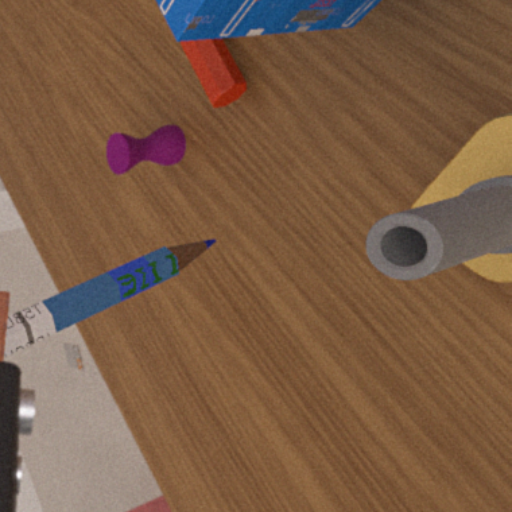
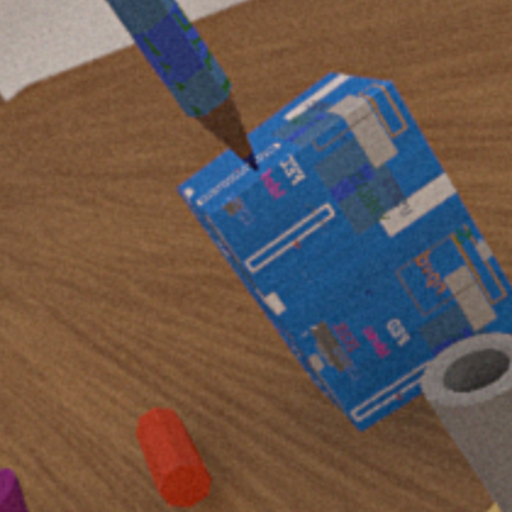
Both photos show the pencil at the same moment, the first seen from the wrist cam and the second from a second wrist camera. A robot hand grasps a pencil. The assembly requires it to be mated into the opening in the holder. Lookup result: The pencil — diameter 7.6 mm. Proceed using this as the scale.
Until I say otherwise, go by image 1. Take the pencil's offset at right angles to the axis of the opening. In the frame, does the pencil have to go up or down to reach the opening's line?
It has to go down in the frame.

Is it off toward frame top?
Yes

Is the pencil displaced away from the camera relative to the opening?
Yes

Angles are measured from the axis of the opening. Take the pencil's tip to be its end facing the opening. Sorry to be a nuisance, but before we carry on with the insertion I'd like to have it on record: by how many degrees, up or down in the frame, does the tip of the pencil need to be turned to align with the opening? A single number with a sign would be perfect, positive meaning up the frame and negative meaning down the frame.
-8°

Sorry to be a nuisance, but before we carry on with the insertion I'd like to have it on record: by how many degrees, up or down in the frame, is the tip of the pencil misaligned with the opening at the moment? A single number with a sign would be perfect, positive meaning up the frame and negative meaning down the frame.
+8°

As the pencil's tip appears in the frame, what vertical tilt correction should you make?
Tip tilted down
